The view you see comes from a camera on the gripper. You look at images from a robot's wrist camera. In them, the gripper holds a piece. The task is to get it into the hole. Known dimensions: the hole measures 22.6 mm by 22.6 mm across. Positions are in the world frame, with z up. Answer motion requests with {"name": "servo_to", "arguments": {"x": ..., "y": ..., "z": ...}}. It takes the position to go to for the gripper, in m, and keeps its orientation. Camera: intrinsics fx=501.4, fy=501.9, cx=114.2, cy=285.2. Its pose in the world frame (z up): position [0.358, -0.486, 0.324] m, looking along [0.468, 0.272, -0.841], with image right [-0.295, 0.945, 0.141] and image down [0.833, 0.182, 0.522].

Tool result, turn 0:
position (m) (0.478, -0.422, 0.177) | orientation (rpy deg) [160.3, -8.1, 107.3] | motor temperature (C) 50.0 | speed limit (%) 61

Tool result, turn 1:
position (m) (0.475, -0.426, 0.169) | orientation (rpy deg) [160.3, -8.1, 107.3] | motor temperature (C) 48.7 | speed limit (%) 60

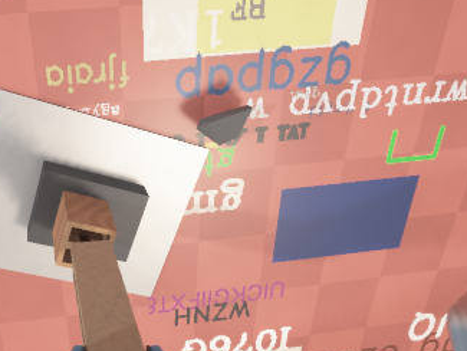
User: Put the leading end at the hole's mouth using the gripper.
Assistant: {"name": "servo_to", "arguments": {"x": 0.479, "y": -0.426, "z": 0.150}}

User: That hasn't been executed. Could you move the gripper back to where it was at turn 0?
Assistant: {"name": "servo_to", "arguments": {"x": 0.478, "y": -0.422, "z": 0.177}}

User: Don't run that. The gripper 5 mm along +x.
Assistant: {"name": "servo_to", "arguments": {"x": 0.480, "y": -0.426, "z": 0.169}}
